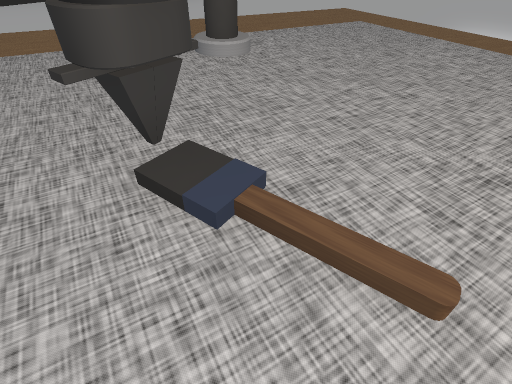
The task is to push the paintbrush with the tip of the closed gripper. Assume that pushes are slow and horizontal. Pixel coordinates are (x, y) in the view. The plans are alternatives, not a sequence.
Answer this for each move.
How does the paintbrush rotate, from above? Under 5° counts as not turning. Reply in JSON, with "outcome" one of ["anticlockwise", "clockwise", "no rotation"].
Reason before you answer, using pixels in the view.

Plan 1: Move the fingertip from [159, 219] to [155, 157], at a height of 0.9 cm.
Center of mass: [245, 200]
Looking along the push, its line passes 5.0 cm left of the center of mass.
Pushing on the left turns it clockwise.
Answer: {"outcome": "clockwise"}

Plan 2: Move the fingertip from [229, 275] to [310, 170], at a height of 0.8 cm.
Center of mass: [245, 200]
Looking along the push, its line passes 2.3 cm right of the center of mass.
Pushing on the right turns it counterclockwise.
Answer: {"outcome": "anticlockwise"}

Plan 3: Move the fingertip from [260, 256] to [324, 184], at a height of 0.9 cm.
Center of mass: [245, 200]
Looking along the push, its line passes 3.3 cm right of the center of mass.
Pushing on the right turns it counterclockwise.
Answer: {"outcome": "anticlockwise"}

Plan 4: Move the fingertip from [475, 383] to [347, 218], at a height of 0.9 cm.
Center of mass: [245, 200]
Looking along the push, its line passes 5.0 cm right of the center of mass.
Pushing on the right turns it counterclockwise.
Answer: {"outcome": "anticlockwise"}

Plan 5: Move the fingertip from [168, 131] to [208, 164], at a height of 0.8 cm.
Center of mass: [245, 200]
Looking along the push, its line passes 0.1 cm left of the center of mass.
That leaves almost no lever to turn it.
Answer: {"outcome": "no rotation"}

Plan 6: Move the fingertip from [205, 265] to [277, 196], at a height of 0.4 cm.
Center of mass: [245, 200]
Looking along the push, its line passes 1.3 cm right of the center of mass.
Pushing on the right turns it counterclockwise.
Answer: {"outcome": "anticlockwise"}

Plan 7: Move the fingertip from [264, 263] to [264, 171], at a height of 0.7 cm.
Center of mass: [245, 200]
Looking along the push, its line passes 1.2 cm right of the center of mass.
Pushing on the right turns it counterclockwise.
Answer: {"outcome": "anticlockwise"}

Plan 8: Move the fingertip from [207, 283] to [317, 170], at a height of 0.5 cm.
Center of mass: [245, 200]
Looking along the push, its line passes 2.1 cm right of the center of mass.
Pushing on the right turns it counterclockwise.
Answer: {"outcome": "anticlockwise"}
